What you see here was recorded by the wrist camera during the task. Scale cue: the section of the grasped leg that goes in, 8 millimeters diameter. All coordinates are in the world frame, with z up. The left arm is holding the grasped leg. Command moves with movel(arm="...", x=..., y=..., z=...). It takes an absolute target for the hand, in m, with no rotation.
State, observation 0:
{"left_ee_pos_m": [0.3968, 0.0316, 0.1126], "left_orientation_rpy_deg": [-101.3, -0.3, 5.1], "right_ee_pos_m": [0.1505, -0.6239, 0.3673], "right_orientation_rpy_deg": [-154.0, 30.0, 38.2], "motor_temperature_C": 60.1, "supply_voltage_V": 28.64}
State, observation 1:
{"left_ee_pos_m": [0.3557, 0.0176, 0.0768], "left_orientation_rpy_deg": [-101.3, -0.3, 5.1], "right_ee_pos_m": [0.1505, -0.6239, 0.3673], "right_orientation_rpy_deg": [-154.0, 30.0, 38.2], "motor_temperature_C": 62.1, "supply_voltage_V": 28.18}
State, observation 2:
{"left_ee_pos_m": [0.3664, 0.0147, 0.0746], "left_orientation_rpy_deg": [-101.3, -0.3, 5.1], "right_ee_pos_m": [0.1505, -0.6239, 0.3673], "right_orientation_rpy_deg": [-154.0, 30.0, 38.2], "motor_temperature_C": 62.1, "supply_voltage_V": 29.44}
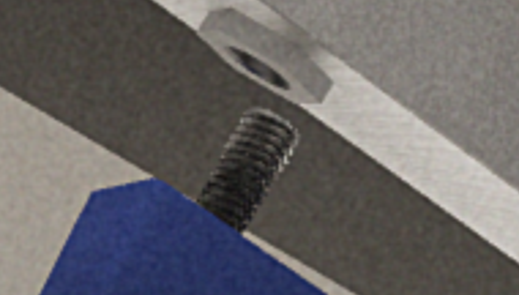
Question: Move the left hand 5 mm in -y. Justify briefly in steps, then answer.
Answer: Now at [0.3664, 0.0147, 0.0746]
Move by [0.0000, -0.0050, 0.0000]
x: 0.3664 + 0.0000 = 0.3664
y: 0.0147 - 0.0050 = 0.0097
z: 0.0746 + 0.0000 = 0.0746
=> movel(arm="left", x=0.3664, y=0.0097, z=0.0746)
